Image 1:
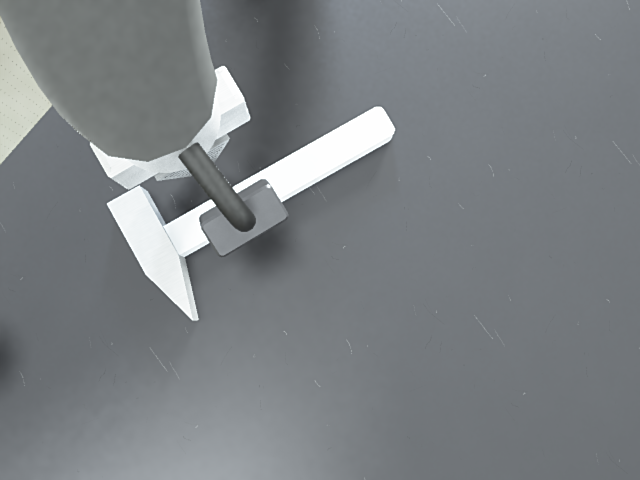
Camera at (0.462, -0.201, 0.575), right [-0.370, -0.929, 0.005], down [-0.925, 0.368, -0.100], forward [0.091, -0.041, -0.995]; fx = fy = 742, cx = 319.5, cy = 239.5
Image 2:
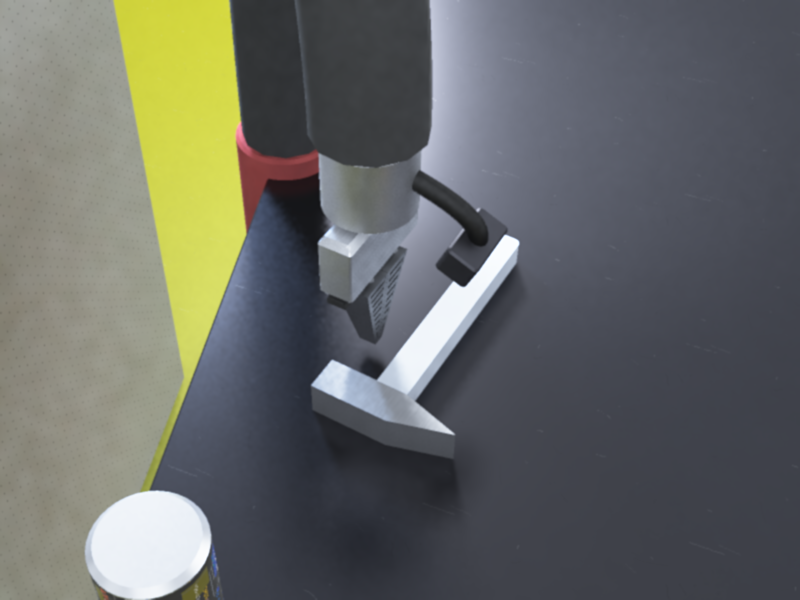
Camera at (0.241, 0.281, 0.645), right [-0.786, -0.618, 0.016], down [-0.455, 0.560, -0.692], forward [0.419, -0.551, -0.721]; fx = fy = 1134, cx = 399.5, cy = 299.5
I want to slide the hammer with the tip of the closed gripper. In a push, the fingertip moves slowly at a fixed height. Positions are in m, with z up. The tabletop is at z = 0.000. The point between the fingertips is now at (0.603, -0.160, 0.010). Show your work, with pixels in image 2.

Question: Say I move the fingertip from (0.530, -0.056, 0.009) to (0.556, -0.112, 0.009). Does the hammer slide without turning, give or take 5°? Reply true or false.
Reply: Center of mass: (382, 399)
Path: (356, 478) to (379, 408)
Looking along the push, its line passes 0.001 m left of the center of mass.
That leaves almost no lever to turn it.
Answer: true
